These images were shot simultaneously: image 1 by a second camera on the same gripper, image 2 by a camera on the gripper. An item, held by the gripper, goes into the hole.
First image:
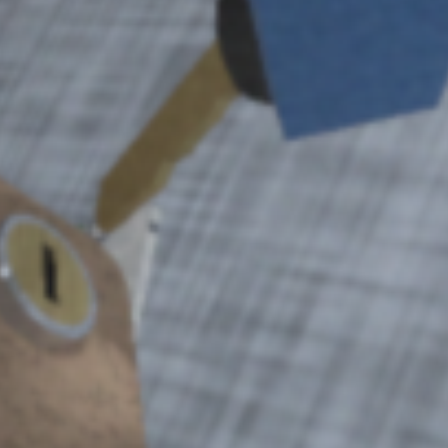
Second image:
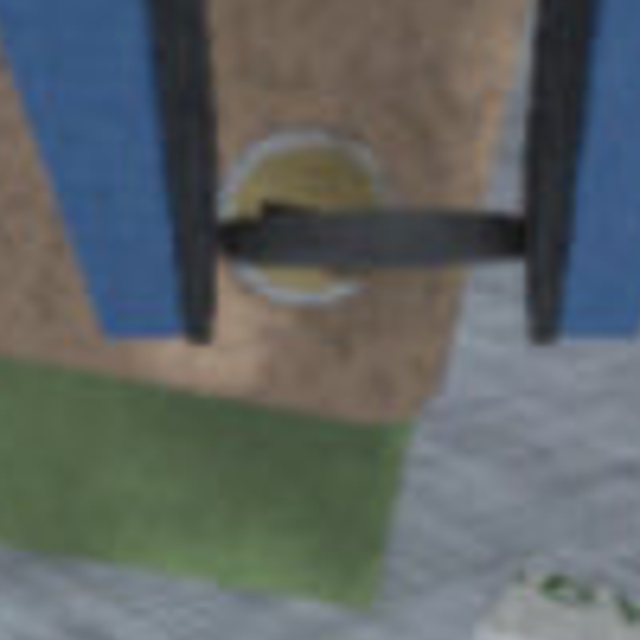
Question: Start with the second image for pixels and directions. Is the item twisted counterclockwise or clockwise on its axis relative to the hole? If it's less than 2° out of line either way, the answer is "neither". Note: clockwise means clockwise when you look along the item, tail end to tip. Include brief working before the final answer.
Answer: Across its tip, its midline runs from (335, 270) to (363, 269)
Matched to the hole, that would run from (335, 267) to (362, 272)
So it's rolled about 12° counterclockwise
Final answer: Counterclockwise

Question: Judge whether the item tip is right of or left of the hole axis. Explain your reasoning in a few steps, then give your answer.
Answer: Tip at (349, 269), hole at (306, 219)
Gap along the axis ≈ 7.4 mm
Pushed straight in, it lands at (348, 250)
Its miss has a component of 41.9 px right
Scale that way ≈ 10.32 px/mm
Offset = 41.9 / 10.32 = 4.1 mm
Final answer: Right

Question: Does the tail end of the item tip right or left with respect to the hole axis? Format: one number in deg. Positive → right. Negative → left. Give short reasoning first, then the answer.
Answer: Tip at (349, 269)
50 mm back along its center line: (377, 233)
If it were straight, that would be at (355, 448)
The difference has a component of 22.1 px right
At about 13.73 px/mm, that's 22.1 / 13.73 = 1.6 mm
Its tail end leans asin(1.6 / 50) = 2° that way, so its tip points left
Final answer: 2

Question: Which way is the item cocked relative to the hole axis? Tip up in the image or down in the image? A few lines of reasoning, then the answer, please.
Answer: Tip at (349, 269)
50 mm back along its center line: (377, 233)
If it were straight, that would be at (355, 448)
The difference has a component of 205.1 px up in the image
At about 13.16 px/mm, that's 205.1 / 13.16 = 15.6 mm
Its tail end leans asin(15.6 / 50) = 18° that way, so its tip points down in the image
Final answer: Down

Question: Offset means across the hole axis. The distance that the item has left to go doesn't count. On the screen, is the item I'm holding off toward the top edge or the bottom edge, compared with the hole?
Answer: bottom

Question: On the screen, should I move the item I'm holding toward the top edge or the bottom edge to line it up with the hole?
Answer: top
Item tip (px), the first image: (103, 223)
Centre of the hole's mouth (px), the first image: (49, 273)
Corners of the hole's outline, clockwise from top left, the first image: (40, 240), (54, 250), (58, 307), (43, 297)
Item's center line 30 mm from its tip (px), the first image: (233, 66)
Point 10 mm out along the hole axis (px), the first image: (110, 232)
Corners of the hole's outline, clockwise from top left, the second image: (261, 197), (355, 216), (350, 241), (257, 223)
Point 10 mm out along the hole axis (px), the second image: (305, 246)
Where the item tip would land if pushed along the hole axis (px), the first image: (59, 253)

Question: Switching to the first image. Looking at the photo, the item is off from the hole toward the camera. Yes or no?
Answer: No

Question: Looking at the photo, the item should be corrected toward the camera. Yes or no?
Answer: Yes

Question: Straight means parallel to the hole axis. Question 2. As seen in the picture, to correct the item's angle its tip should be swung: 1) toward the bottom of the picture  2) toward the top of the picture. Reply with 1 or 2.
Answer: 2

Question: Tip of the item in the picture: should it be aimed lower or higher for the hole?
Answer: higher
